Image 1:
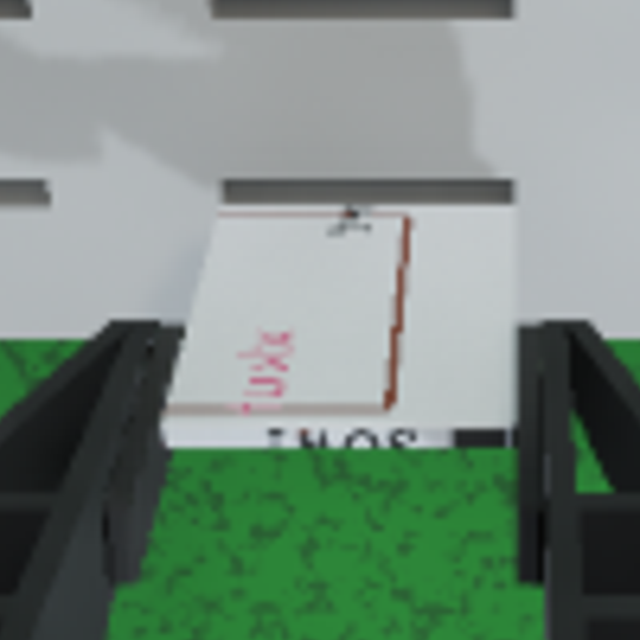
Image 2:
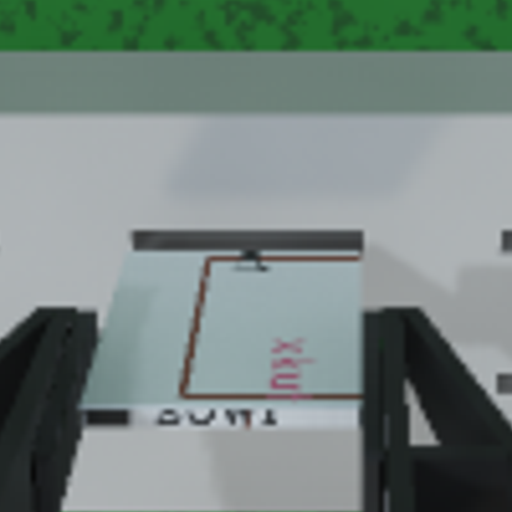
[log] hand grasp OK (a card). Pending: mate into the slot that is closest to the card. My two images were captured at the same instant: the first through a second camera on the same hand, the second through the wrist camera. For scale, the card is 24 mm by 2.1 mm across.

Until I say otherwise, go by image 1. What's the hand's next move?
It's lined up and straight, so slide it straight in.
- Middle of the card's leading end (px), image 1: (367, 214)
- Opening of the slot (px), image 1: (368, 192)
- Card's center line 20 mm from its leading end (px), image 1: (350, 344)
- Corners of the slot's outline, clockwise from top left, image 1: (220, 178), (515, 178), (515, 206), (222, 206)
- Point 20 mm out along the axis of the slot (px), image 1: (351, 316)
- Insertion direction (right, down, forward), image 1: [0.00, -0.41, 0.91]
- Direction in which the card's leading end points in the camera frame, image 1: [0.00, -0.41, 0.91]
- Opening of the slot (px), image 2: (248, 241)
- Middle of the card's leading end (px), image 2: (243, 258)
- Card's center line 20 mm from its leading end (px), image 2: (229, 351)
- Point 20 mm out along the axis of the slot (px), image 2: (235, 330)
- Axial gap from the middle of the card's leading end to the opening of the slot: 4 mm
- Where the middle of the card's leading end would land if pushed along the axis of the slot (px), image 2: (246, 241)
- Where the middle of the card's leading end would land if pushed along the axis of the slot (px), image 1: (370, 191)
